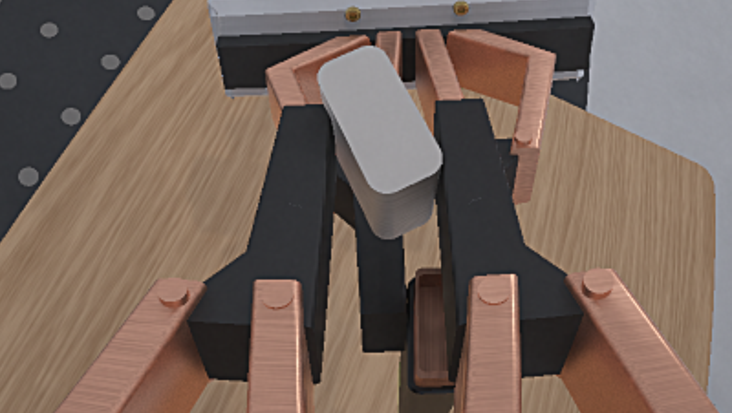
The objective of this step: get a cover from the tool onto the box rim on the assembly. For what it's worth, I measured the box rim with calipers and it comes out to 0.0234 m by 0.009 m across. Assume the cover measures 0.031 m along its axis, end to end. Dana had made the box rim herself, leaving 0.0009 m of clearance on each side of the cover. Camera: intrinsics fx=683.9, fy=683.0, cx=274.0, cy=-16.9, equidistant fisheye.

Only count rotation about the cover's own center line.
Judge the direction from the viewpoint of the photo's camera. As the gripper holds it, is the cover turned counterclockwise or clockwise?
Counterclockwise
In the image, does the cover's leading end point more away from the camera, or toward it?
Away
